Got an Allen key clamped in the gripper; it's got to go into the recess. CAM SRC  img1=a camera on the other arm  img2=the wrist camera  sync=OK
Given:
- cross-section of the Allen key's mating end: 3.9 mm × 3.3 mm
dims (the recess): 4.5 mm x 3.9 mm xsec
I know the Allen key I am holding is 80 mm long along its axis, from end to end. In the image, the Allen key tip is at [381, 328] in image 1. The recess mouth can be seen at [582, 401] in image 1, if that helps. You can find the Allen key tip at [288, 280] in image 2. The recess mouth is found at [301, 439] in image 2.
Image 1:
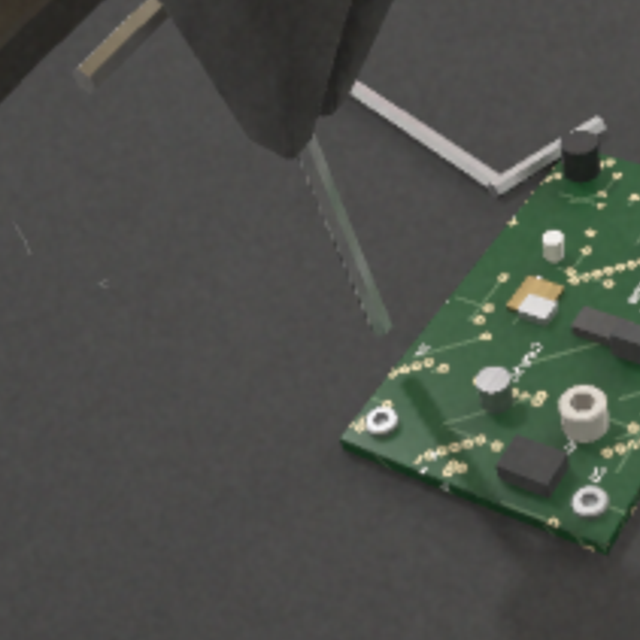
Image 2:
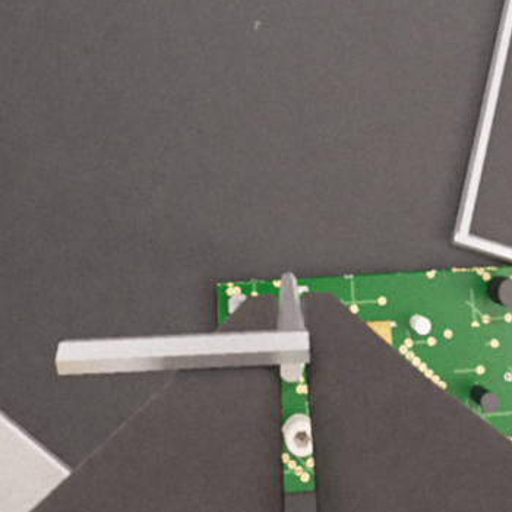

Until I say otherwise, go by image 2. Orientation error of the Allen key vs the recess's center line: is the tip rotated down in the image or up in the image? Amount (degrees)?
1.5 deg down
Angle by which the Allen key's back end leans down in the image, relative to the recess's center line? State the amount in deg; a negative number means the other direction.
-1.5
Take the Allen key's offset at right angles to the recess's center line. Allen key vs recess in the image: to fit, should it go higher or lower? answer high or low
low
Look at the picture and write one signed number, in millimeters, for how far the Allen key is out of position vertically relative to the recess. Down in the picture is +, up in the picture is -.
-37.3 mm
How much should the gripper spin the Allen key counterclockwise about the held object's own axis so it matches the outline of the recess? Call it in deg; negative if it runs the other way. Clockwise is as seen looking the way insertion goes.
-0.1
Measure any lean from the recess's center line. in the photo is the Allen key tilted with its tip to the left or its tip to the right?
right
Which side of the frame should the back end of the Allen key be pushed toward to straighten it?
Right
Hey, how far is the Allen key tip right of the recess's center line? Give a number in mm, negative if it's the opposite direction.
-3.3
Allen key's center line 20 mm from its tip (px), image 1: [348, 248]
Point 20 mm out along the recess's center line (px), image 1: [572, 315]
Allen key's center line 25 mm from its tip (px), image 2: [288, 291]
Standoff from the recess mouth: 3.0 mm
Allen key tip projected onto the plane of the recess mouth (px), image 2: [287, 278]
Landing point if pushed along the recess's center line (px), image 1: [385, 340]
